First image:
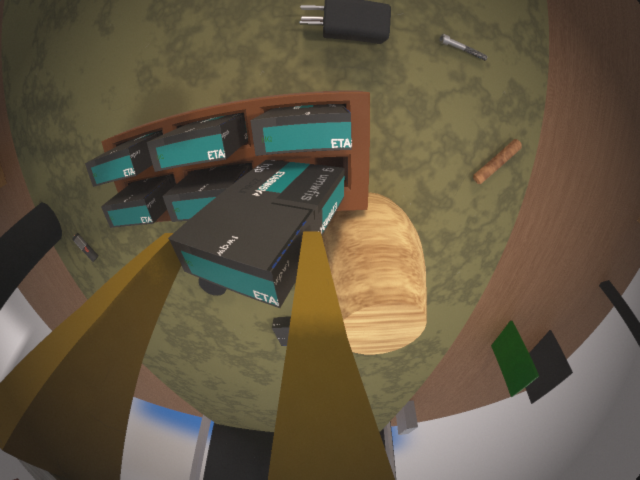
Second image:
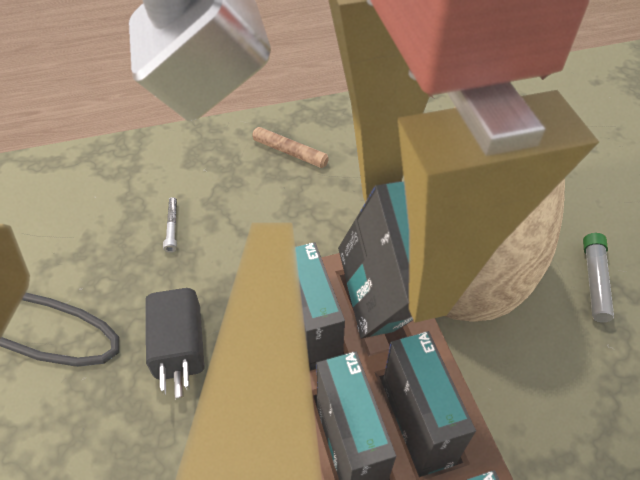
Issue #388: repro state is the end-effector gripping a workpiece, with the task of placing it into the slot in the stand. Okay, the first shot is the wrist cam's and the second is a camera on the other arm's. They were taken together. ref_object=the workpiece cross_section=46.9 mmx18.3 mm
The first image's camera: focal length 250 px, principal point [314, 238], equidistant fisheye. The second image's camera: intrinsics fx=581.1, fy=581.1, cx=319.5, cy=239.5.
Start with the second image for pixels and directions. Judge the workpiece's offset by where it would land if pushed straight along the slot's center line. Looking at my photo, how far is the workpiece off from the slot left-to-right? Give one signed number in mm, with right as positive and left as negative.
-4.7 mm
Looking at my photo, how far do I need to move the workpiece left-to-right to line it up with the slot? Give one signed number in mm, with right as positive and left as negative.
+4.7 mm
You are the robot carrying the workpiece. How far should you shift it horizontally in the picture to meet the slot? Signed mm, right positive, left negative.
+4.7 mm
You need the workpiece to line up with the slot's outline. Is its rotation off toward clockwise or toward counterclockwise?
It's off toward clockwise.
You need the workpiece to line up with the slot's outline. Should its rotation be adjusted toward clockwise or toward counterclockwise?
It should be adjusted toward counterclockwise.
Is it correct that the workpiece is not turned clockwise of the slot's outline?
No
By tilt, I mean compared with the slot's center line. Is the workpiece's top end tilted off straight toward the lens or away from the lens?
Toward the lens, 17 degrees.
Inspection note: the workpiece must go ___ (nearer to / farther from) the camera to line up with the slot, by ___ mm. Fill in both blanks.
Farther from, 4.4 mm
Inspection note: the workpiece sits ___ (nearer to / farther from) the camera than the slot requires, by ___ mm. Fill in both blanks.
Nearer to, 4.4 mm
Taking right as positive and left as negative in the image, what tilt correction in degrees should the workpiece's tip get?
12°
